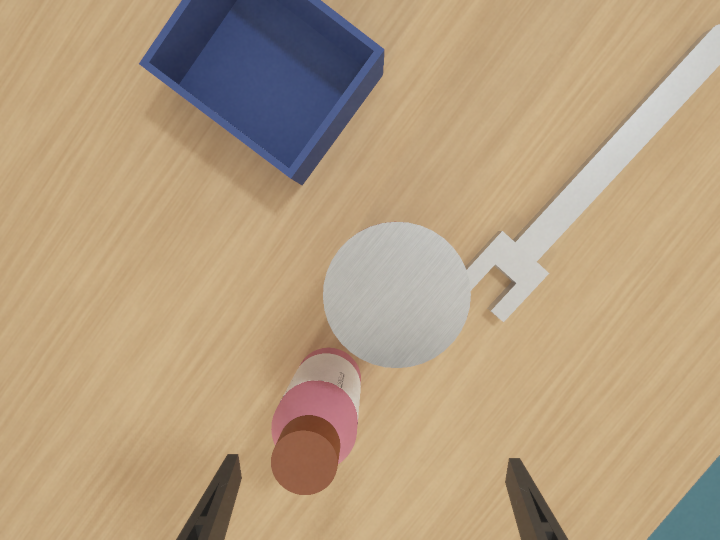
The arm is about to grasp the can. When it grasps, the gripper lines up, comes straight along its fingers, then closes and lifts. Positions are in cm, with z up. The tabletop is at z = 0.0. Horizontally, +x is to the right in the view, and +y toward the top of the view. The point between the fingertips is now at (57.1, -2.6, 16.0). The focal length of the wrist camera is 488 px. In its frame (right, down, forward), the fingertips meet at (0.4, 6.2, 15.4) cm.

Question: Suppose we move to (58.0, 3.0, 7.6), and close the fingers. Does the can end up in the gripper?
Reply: Yes

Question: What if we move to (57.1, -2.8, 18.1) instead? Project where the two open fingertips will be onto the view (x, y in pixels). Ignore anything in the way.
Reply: (219, 513) and (528, 519)

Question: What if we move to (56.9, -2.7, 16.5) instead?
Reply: (228, 480) and (504, 484)

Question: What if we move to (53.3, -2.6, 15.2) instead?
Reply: (134, 453) and (385, 457)

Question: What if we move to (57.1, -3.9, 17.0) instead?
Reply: (232, 524) and (514, 529)

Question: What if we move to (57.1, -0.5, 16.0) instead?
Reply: (238, 404) and (508, 407)

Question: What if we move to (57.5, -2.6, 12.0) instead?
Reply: (276, 417) and (489, 420)
